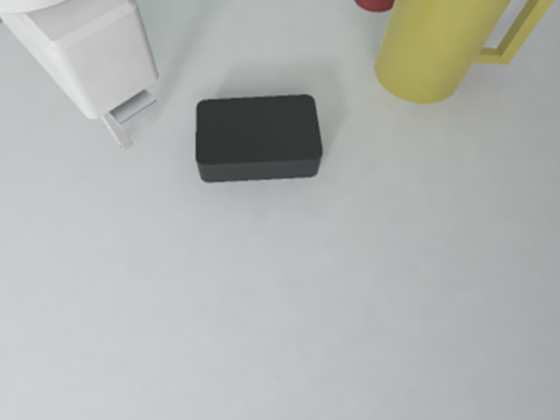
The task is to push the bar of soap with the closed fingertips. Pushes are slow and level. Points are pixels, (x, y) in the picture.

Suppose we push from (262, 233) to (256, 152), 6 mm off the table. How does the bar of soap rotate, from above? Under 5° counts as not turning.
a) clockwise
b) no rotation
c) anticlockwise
b
